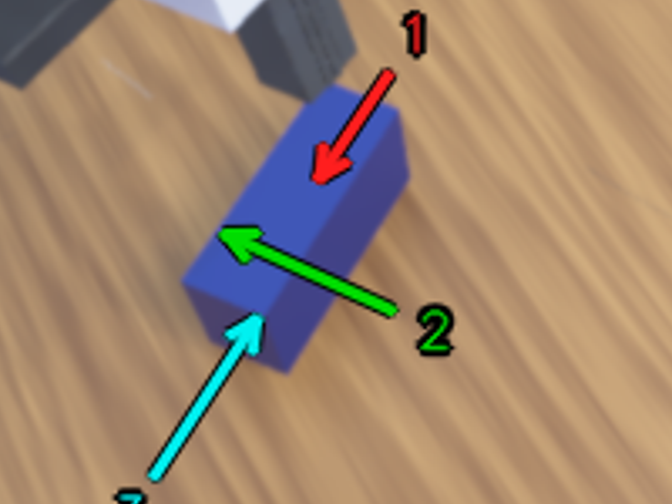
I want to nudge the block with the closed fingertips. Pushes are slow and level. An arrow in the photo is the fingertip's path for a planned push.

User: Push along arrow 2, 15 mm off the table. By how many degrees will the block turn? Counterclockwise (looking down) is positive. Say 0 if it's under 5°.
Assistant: -55
